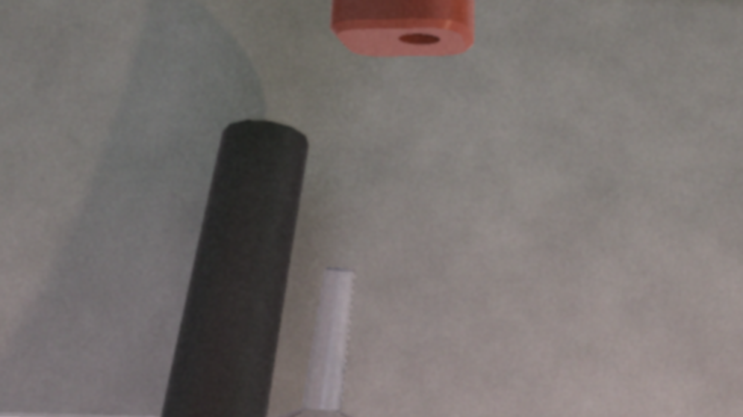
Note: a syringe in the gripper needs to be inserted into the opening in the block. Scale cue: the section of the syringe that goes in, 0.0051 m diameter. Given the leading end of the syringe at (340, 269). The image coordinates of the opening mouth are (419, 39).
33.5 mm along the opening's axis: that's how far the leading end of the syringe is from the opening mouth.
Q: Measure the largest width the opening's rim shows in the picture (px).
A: 42
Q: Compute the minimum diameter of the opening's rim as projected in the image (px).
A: 11
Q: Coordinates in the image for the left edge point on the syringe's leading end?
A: (325, 268)
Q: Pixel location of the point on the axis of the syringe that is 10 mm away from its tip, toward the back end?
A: (329, 346)
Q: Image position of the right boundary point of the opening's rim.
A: (440, 40)
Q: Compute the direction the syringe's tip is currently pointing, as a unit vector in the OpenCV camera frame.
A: [0.06, -0.93, 0.37]
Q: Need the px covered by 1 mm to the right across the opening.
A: 6.7
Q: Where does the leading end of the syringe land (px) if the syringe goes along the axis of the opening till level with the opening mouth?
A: (352, 33)
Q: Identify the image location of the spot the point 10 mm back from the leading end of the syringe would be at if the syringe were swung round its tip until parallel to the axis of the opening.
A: (336, 346)
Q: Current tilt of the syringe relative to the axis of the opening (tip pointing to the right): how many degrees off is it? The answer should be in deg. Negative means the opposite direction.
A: 5
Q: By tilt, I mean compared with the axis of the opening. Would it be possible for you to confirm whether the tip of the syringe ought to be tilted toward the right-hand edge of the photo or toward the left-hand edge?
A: It ought to be tilted toward the left-hand edge.
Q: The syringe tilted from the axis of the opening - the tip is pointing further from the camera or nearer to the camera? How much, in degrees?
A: 6 deg further
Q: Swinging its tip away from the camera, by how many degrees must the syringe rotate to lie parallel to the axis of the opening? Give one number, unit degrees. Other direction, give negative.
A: -6
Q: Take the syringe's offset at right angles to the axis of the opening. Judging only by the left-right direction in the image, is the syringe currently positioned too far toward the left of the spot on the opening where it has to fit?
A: Yes
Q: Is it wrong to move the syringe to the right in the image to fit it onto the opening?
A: No
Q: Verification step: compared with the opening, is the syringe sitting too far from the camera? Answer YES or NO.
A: NO
